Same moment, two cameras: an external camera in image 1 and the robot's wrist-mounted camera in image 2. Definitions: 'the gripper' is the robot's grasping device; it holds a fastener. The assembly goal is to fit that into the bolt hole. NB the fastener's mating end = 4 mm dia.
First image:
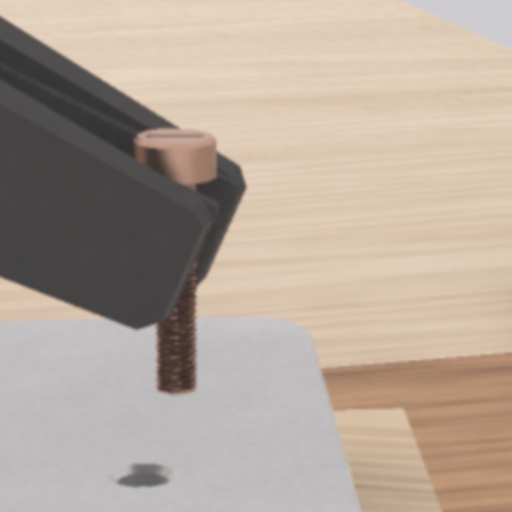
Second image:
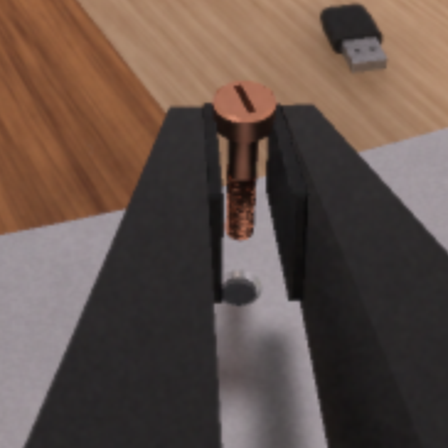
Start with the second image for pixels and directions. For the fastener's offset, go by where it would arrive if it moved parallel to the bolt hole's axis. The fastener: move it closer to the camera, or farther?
Closer

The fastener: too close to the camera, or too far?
Too far
